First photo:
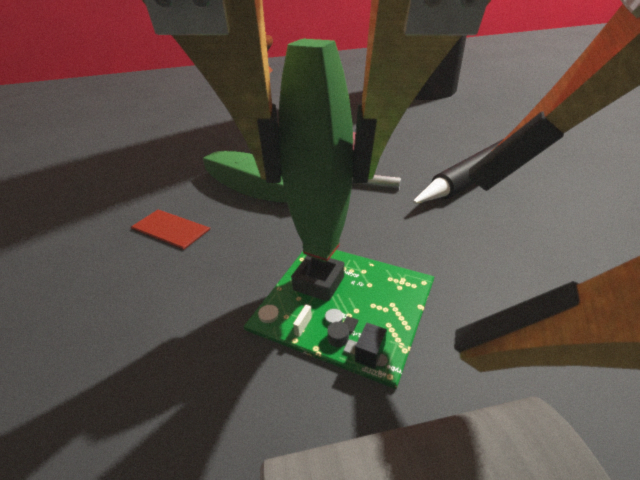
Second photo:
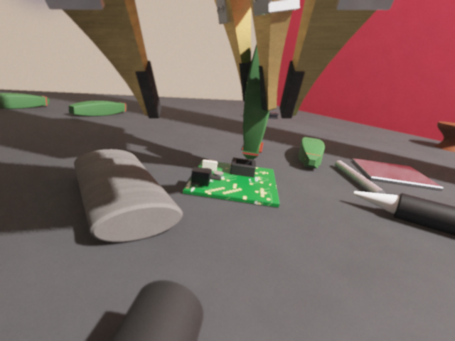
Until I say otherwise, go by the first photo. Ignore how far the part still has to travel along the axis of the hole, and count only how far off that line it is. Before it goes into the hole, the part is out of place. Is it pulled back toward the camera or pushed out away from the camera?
Pushed out
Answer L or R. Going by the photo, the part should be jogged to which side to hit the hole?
L
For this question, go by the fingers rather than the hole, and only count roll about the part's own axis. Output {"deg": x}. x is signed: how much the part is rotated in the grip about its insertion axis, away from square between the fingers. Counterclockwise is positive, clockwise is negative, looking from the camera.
{"deg": -29}
